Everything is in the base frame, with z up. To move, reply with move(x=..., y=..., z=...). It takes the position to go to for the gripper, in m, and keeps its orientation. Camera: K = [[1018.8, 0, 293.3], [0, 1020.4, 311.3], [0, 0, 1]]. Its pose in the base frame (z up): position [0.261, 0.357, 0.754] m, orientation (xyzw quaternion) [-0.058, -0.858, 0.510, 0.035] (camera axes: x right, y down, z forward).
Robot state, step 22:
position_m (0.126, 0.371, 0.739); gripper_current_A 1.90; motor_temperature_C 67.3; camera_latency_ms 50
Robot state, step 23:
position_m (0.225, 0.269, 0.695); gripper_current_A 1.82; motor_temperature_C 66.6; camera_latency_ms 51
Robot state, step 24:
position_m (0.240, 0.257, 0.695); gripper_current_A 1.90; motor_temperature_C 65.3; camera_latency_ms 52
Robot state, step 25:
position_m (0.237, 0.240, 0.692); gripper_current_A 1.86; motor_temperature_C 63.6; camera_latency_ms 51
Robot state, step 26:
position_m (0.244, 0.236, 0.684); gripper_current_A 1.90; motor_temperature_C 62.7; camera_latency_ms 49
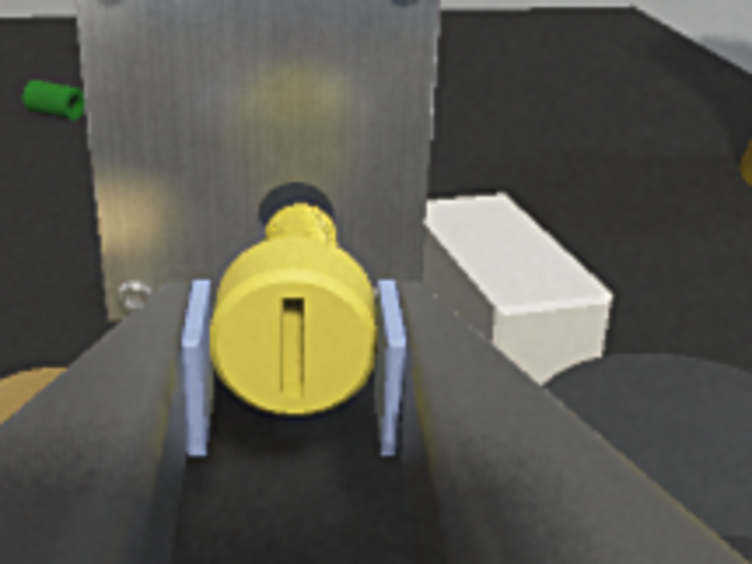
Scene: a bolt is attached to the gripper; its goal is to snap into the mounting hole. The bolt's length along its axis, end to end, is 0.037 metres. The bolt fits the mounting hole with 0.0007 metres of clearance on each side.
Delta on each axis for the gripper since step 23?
(0.019, -0.033, -0.011)
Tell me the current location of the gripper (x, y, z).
(0.244, 0.236, 0.684)
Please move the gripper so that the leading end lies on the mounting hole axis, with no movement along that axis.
move(x=0.245, y=0.236, z=0.684)
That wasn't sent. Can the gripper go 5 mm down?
move(x=0.244, y=0.236, z=0.679)
